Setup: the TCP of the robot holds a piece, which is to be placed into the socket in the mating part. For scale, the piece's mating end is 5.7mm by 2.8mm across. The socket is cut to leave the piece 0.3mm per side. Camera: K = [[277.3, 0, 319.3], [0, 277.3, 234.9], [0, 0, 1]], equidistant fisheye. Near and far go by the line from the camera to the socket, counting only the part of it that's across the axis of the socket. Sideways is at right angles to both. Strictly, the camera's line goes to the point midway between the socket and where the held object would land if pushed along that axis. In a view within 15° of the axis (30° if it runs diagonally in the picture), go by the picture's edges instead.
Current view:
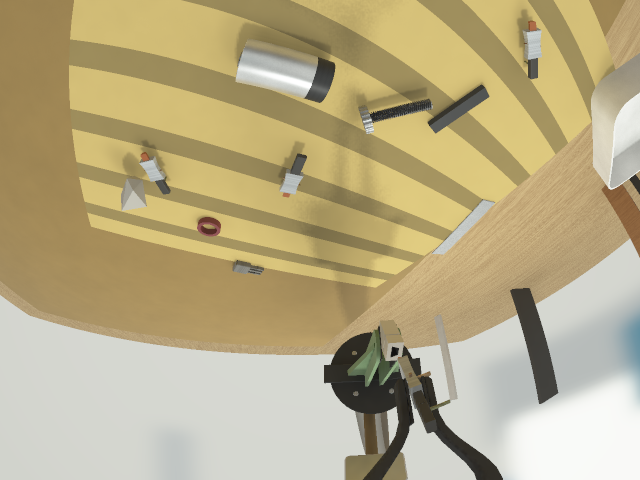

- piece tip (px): (401, 359)
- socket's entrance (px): (394, 351)
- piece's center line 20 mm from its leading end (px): (413, 386)
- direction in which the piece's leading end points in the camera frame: [-0.01, -0.18, 0.98]

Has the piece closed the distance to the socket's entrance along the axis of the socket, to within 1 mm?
no
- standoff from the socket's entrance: 11.6 mm
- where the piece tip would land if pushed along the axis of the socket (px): (395, 346)
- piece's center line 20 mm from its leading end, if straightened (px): (412, 388)

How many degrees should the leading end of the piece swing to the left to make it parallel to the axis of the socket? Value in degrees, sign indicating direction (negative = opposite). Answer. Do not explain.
-2

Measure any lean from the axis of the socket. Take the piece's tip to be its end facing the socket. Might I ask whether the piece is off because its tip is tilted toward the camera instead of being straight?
No

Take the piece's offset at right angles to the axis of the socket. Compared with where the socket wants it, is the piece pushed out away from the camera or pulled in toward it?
Pulled in

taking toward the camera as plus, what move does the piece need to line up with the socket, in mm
-3.4 mm

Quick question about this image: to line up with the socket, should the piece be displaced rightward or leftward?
It should be displaced leftward.

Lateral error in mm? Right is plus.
1.5 mm

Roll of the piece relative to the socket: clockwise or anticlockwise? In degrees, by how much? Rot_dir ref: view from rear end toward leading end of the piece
Hard to tell from this view: somewhere between 10° anticlockwise and 39° anticlockwise. A closer look or another angle would help.
